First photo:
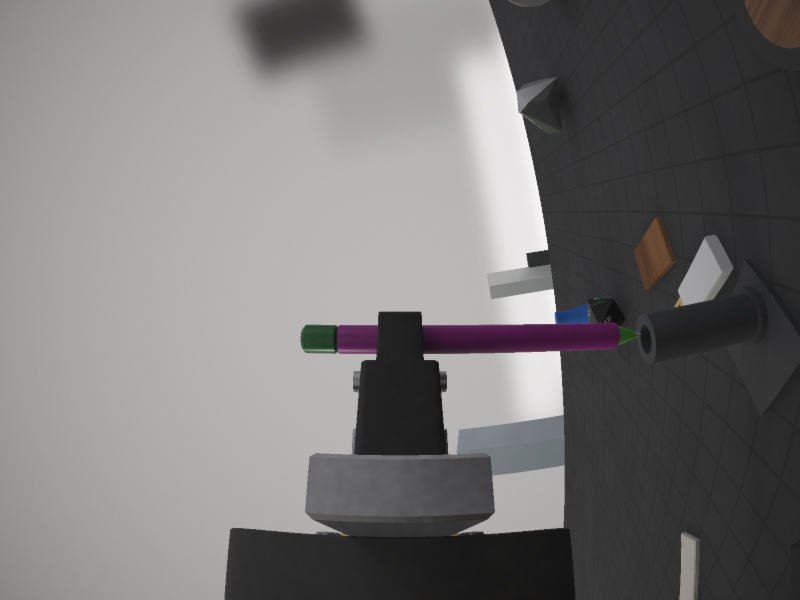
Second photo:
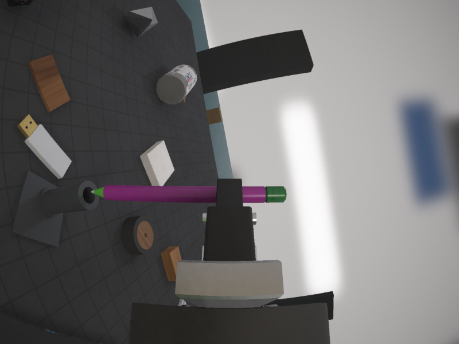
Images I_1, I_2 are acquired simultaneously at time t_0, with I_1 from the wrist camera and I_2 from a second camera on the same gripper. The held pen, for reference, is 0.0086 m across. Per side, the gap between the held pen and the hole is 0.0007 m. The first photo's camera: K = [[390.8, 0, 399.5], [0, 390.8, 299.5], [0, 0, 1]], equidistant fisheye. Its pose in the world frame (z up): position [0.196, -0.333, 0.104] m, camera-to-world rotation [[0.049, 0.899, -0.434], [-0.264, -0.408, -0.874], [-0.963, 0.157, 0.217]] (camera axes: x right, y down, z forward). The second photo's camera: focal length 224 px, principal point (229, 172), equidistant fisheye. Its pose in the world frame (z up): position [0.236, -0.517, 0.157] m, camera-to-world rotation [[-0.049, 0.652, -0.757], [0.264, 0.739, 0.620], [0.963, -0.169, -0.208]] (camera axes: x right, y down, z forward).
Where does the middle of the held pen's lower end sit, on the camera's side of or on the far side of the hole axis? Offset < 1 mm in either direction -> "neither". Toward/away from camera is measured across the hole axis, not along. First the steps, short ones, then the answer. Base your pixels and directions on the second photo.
The second photo: leading end at (91, 191), hole at (89, 195)
The first photo: leading end at (640, 334), hole at (645, 339)
Let g be the gap along the axis, d the offset away from the second photo's camera, and s the offset downward in the second photo
s ≈ -1.7 mm
In the second photo it looks 1.9 mm out along the axis: 0.66 g + 0.75 d + 0.01 s = 1.9
In the first photo it looks 1.6 mm out along the axis: 0.93 g - 0.15 d - 0.34 s = 1.6
Solving: g = 1.3 mm, d = 1.4 mm
Answer: Far side
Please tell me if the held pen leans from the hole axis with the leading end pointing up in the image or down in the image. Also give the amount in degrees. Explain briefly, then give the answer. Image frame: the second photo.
Leading end at (91, 191)
50 mm back along its center line: (170, 194)
If it were straight, that would be at (160, 178)
The difference has a component of 17.6 px down in the image
At about 1.99 px/mm, that's 17.6 / 1.99 = 8.8 mm
Its tail end leans asin(8.8 / 50) = 10° that way, so its leading end points up in the image
Answer: 10° up
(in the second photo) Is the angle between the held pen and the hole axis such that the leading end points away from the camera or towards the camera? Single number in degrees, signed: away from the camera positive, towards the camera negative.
-12
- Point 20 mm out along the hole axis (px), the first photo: (592, 349)
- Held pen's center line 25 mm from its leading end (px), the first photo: (577, 336)
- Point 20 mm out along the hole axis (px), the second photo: (112, 190)
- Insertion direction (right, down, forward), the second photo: [-0.96, 0.17, 0.21]
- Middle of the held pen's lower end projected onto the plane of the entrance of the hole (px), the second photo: (90, 192)
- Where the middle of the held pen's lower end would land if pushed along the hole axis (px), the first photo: (643, 333)
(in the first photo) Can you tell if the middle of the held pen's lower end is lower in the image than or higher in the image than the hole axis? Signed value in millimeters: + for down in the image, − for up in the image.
-1.9
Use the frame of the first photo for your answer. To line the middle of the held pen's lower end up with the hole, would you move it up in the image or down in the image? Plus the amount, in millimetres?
1.9 mm down
